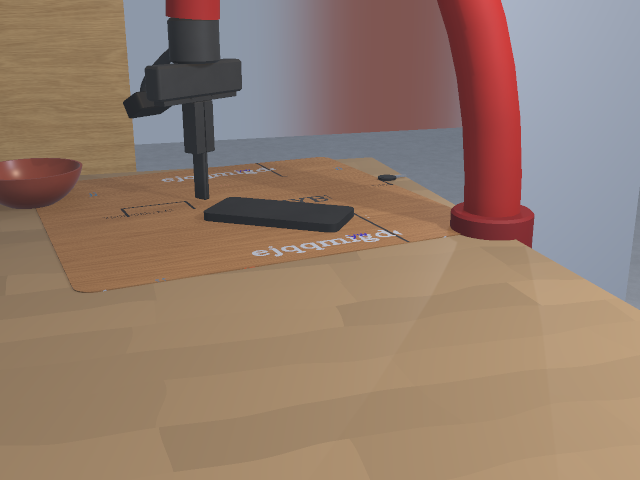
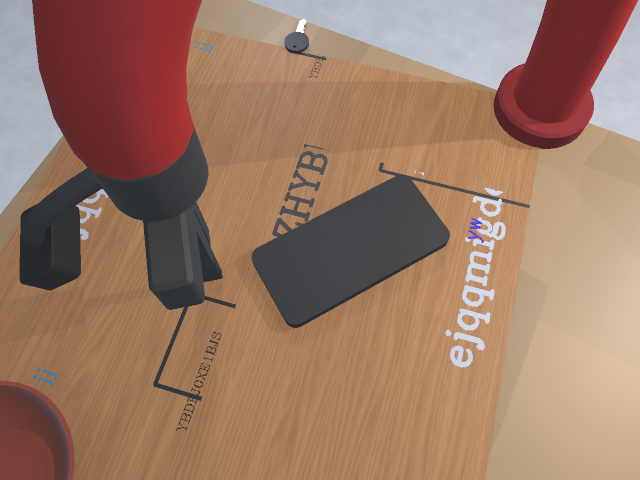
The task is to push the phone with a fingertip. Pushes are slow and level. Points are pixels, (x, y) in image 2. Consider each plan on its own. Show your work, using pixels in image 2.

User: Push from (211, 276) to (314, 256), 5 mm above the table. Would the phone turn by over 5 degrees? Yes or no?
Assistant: Center of mass: (351, 247)
Looking along the push, its line passes 2 mm right of the center of mass.
That leaves almost no lever to turn it.
Answer: No

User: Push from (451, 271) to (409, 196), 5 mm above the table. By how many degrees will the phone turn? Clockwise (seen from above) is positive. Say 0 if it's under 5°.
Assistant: Center of mass: (351, 247)
Looking along the push, its line passes 70 mm right of the center of mass.
Pushing on the right turns it counterclockwise.
Answer: -31

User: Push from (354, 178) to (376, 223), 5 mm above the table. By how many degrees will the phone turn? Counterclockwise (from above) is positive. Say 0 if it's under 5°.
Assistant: Center of mass: (351, 247)
Looking along the push, its line passes 31 mm left of the center of mass.
Pushing on the left turns it clockwise.
Answer: -18

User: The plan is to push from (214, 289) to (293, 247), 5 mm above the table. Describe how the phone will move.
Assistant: Center of mass: (351, 247)
Looking along the push, its line passes 25 mm left of the center of mass.
Pushing on the left turns it clockwise.
Answer: It slides, and turns clockwise by about 10° (seen from above).

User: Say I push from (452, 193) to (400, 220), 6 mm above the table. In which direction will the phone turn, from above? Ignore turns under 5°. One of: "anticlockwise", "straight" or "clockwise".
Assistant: Center of mass: (351, 247)
The line of the push goes through the center of mass.
That leaves almost no lever to turn it.
Answer: straight

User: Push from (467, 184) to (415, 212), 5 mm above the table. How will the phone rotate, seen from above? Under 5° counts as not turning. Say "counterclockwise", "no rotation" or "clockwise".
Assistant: Center of mass: (351, 247)
The line of the push goes through the center of mass.
That leaves almost no lever to turn it.
Answer: no rotation
